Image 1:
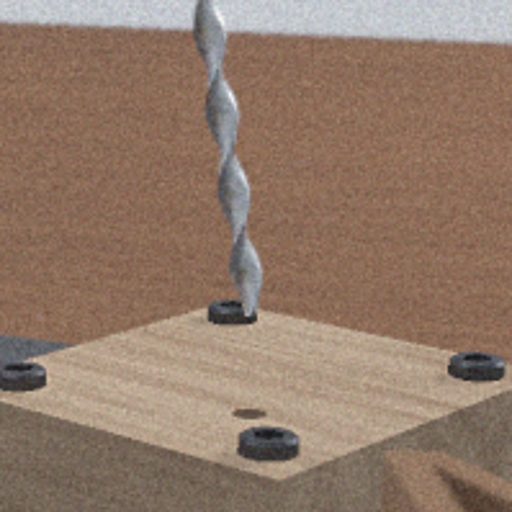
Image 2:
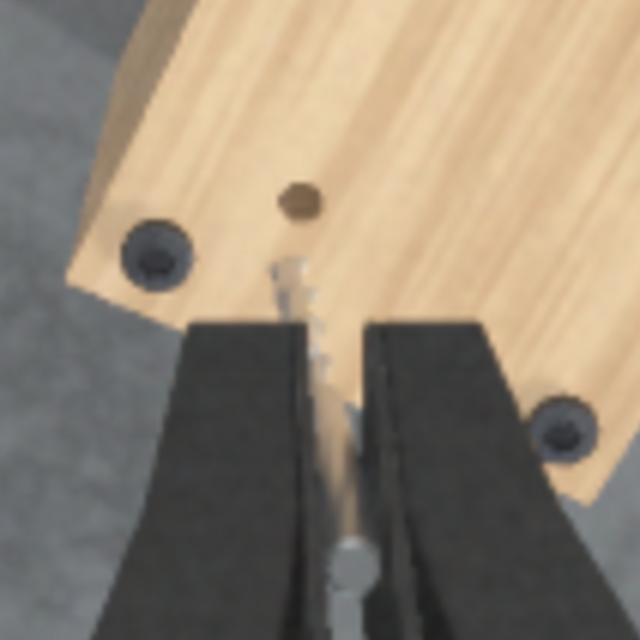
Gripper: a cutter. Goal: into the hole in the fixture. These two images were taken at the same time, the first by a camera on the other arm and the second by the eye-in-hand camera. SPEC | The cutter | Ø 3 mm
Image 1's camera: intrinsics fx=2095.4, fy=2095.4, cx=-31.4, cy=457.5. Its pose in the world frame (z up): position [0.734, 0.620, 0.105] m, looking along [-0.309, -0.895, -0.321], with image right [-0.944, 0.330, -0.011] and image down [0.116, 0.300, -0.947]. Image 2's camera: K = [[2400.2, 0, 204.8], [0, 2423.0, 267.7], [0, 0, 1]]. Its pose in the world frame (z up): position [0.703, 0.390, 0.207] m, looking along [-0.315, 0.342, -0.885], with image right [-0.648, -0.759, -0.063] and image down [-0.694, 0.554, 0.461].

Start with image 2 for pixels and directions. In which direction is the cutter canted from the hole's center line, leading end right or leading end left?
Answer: left
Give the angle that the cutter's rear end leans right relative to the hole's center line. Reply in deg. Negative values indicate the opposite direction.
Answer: 4
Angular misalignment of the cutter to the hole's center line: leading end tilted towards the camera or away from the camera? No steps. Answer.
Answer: away
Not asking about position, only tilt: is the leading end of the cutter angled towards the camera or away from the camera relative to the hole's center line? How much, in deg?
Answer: away, 12°
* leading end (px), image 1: [251, 313]
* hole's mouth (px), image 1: [249, 413]
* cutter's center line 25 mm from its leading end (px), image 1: [212, 52]
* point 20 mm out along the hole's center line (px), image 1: [255, 212]
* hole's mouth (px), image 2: [300, 202]
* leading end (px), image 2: [289, 265]
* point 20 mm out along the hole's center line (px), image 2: [292, 331]
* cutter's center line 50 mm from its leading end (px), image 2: [345, 526]
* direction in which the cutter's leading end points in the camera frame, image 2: [-0.02, -0.27, 0.96]
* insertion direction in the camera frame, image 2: [0.06, -0.46, 0.89]
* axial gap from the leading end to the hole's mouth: 10.3 mm
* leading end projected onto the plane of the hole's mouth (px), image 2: [293, 202]
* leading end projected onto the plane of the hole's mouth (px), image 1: [248, 415]
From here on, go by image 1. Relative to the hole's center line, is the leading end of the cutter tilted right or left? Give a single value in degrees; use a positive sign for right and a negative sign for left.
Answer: 10
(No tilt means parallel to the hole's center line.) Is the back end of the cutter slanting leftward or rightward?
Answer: It slants leftward.
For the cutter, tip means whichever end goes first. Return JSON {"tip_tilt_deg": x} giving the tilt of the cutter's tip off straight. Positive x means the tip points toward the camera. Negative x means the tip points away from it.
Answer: {"tip_tilt_deg": 8}
